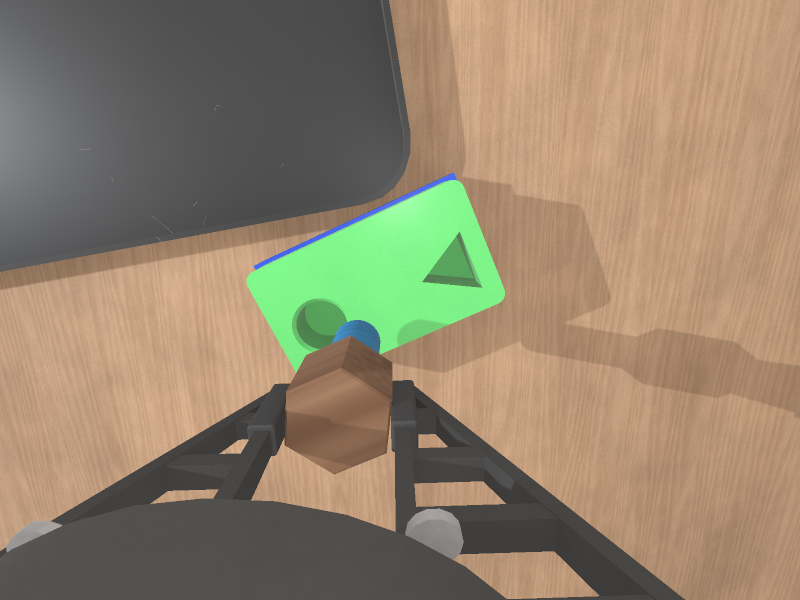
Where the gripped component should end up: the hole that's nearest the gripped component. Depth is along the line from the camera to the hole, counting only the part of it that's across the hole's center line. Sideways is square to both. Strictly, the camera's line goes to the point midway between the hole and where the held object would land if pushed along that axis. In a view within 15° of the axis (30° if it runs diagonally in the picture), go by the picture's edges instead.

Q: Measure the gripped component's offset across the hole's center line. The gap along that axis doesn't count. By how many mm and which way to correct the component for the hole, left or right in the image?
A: 14.5 mm left
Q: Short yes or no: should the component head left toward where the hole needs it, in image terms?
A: Yes
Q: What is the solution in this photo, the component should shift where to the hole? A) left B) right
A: A
